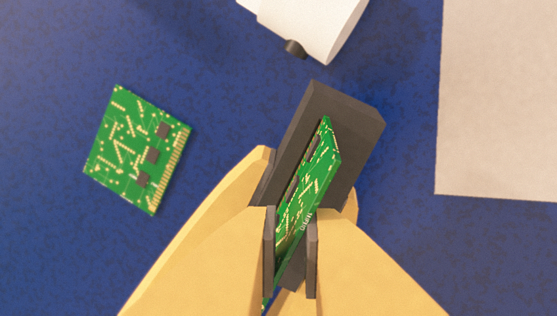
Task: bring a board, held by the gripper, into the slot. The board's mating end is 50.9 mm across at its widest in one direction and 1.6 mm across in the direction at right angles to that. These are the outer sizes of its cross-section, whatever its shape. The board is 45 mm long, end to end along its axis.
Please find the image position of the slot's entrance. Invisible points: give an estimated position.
(288, 193)
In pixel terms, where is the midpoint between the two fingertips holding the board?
(290, 232)
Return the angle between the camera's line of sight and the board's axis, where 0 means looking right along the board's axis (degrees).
21 degrees
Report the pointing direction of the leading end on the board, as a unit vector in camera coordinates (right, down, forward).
[0.03, -0.30, 0.95]
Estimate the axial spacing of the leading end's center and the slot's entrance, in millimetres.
0 mm
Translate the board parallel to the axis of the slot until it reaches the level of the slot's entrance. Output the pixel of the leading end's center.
(291, 185)
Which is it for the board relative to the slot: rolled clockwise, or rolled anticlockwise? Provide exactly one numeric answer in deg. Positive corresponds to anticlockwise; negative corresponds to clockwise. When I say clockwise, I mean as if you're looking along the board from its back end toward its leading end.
0
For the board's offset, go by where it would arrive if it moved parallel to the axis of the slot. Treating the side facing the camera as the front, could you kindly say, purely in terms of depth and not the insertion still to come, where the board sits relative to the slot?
In front of it
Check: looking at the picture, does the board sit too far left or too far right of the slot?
Too far right
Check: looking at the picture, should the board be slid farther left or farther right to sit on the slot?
Farther left
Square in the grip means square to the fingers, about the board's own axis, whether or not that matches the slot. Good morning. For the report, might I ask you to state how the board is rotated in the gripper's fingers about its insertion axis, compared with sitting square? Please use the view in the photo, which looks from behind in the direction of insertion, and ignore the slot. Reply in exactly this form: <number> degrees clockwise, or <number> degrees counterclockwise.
24 degrees clockwise
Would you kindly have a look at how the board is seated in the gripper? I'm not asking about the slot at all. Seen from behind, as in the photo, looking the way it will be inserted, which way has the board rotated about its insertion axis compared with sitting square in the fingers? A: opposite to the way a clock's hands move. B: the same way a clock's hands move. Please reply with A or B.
B
